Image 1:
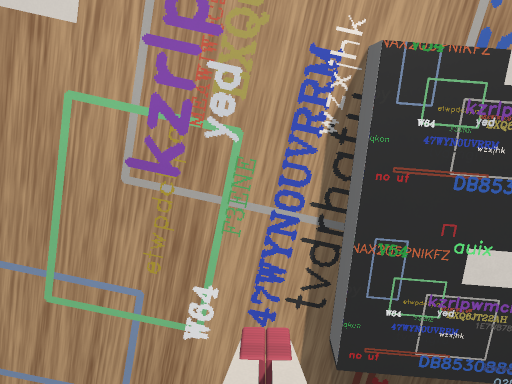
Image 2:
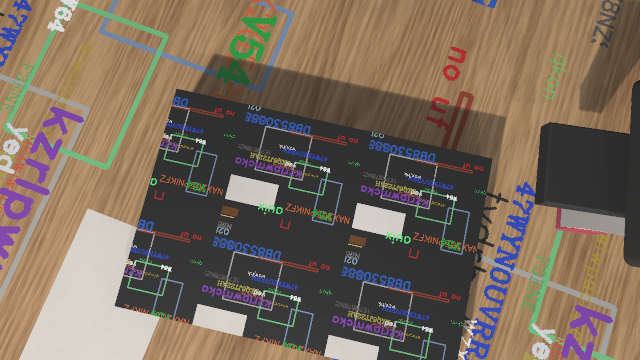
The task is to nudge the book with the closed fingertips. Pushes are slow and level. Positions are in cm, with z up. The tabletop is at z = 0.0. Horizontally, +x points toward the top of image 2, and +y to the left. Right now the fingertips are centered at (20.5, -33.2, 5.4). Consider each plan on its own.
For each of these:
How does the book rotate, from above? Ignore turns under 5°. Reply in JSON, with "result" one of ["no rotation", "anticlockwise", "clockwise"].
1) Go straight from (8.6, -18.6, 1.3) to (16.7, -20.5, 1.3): {"result": "anticlockwise"}
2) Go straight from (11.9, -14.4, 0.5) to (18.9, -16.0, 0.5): {"result": "clockwise"}
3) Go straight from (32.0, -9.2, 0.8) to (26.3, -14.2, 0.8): {"result": "anticlockwise"}
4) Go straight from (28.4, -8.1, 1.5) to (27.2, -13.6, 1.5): {"result": "clockwise"}
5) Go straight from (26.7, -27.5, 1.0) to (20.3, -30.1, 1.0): {"result": "clockwise"}
